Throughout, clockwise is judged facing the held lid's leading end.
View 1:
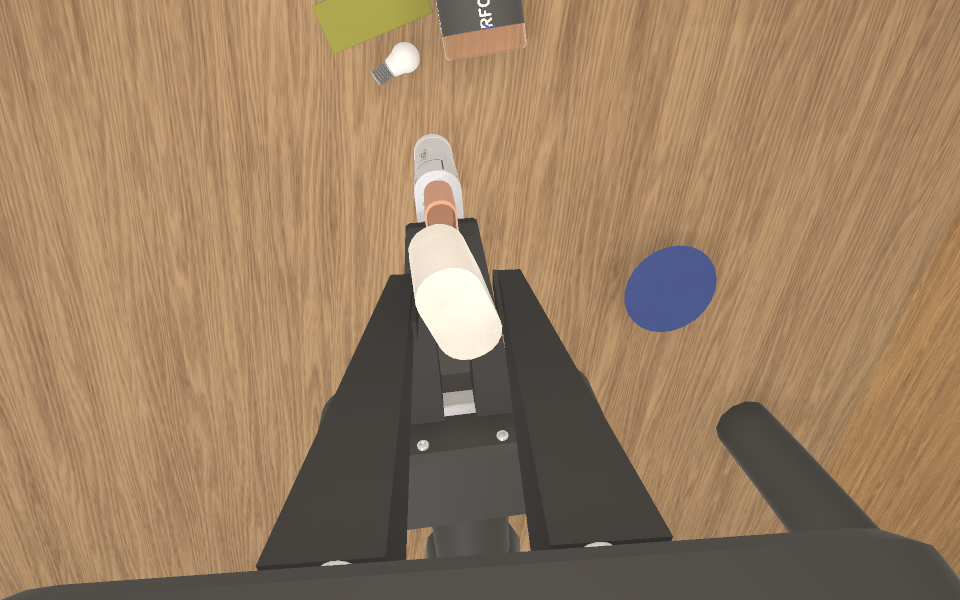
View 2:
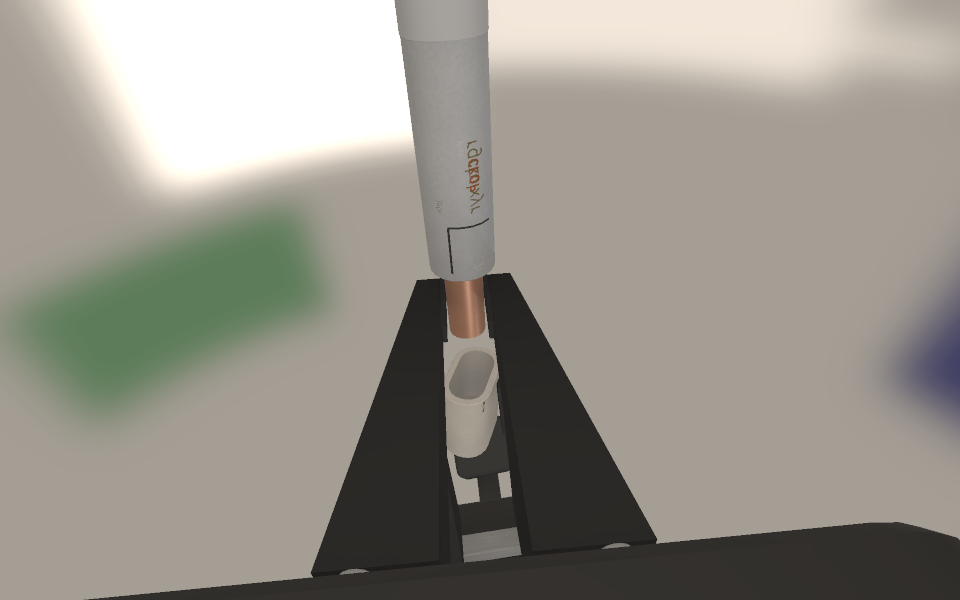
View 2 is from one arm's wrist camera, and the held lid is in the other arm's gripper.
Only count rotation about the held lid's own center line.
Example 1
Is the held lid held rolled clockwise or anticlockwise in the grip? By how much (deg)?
Clockwise, 22.9 degrees
